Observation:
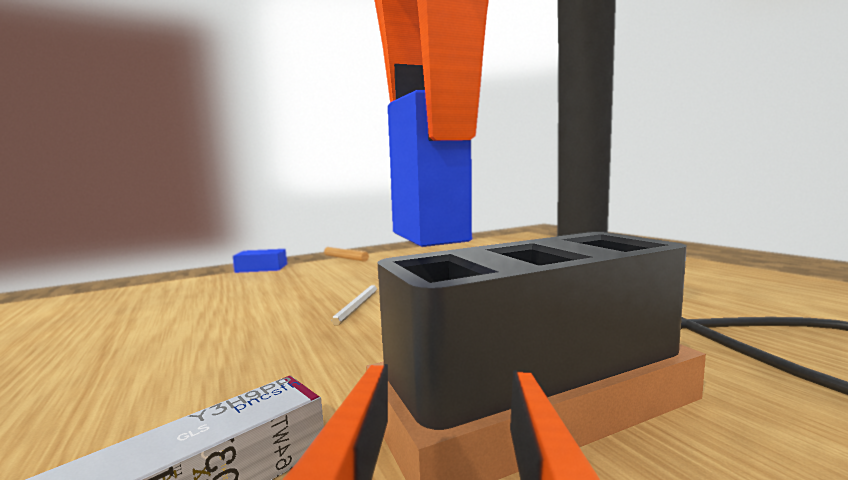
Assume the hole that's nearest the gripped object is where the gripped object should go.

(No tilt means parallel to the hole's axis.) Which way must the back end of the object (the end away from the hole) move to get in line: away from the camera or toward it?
Away from the camera
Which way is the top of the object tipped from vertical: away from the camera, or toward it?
toward
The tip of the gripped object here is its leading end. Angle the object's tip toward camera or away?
toward
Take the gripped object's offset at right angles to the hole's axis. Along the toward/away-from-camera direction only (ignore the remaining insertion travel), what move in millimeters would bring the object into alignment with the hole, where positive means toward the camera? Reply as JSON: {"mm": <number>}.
{"mm": 6.2}
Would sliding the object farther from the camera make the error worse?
Yes
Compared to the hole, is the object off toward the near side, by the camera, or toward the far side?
Toward the far side, 6.2 mm.
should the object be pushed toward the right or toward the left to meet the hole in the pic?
toward the right
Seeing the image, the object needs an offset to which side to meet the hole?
The right
